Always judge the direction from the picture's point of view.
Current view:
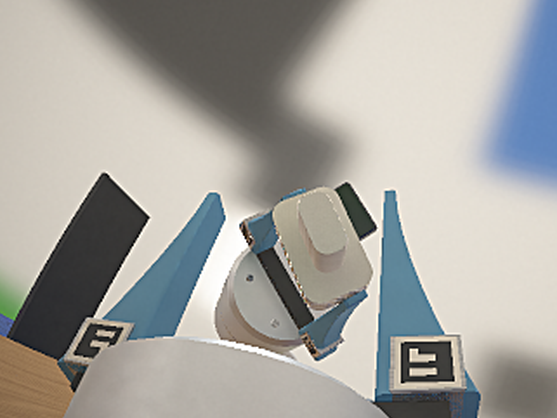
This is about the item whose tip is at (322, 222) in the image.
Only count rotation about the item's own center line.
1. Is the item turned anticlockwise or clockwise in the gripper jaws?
clockwise
